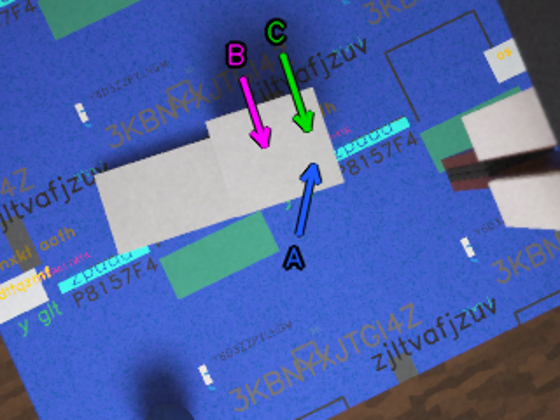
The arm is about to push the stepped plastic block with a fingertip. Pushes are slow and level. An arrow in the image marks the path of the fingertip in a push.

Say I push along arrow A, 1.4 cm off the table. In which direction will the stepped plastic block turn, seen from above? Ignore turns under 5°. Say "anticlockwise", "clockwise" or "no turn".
anticlockwise
